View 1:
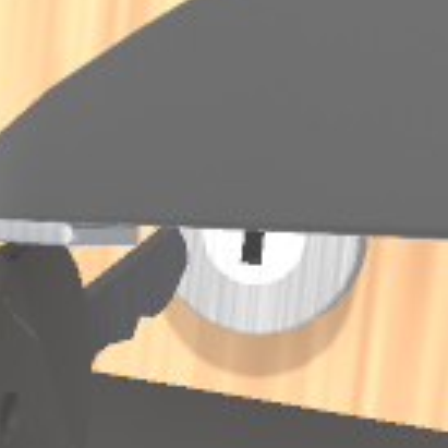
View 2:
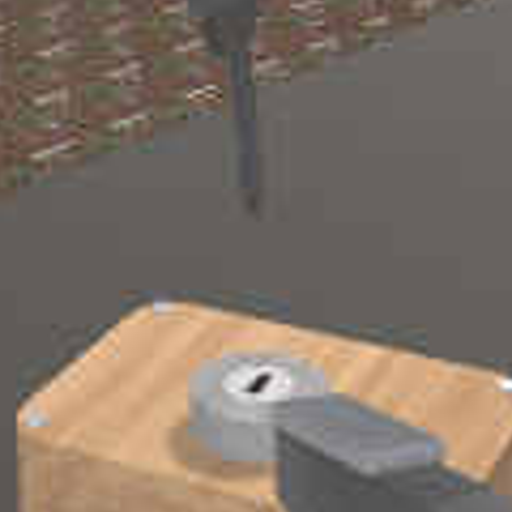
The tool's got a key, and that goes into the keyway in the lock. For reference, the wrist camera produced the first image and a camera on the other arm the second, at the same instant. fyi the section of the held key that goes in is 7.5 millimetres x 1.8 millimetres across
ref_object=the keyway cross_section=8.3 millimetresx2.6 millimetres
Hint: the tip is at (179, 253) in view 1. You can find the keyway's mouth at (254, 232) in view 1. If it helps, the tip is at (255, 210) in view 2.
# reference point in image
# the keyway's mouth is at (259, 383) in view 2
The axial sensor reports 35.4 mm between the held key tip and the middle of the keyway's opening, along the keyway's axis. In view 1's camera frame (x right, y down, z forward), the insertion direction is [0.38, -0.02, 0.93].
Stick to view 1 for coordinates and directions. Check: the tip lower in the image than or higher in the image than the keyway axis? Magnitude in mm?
lower, 0.6 mm
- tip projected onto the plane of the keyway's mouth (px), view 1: (247, 237)
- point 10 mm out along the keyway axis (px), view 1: (237, 236)

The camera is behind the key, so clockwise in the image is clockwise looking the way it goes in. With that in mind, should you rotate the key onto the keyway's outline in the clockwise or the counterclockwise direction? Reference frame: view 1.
Rotate it in the clockwise direction.

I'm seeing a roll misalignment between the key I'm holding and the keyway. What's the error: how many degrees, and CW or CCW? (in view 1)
7° CCW
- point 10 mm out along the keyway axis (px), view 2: (259, 335)
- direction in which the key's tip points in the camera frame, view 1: [0.40, -0.20, 0.89]
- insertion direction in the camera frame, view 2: [-0.01, 0.97, 0.24]

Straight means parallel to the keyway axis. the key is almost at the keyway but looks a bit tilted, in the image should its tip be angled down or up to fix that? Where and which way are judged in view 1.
its tip should be angled down.

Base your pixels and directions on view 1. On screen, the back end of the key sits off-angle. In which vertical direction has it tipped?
Down
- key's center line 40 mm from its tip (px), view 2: (234, 17)
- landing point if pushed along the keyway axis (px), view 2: (253, 384)
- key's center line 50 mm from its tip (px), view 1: (8, 400)

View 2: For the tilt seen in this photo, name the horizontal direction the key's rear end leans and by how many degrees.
Left, 5°

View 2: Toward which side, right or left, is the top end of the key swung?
left

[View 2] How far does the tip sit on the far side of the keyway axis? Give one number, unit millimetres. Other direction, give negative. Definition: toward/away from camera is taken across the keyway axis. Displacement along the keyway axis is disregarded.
-0.3
